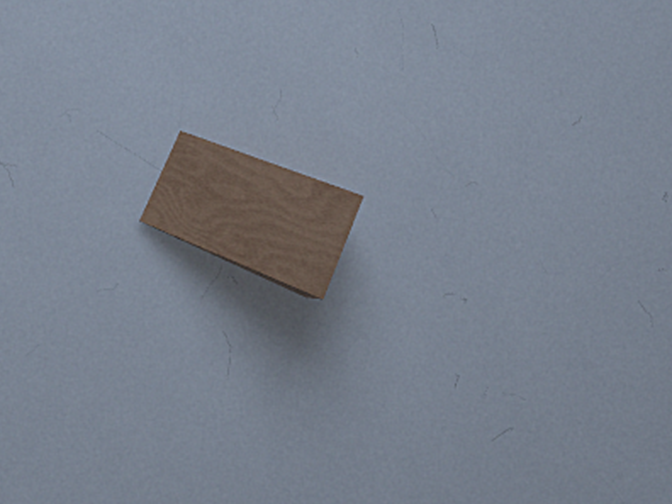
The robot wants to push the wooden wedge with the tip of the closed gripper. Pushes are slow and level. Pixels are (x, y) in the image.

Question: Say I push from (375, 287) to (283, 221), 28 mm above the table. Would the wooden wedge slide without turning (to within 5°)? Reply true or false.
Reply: true

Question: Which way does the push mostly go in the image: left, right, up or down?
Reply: left
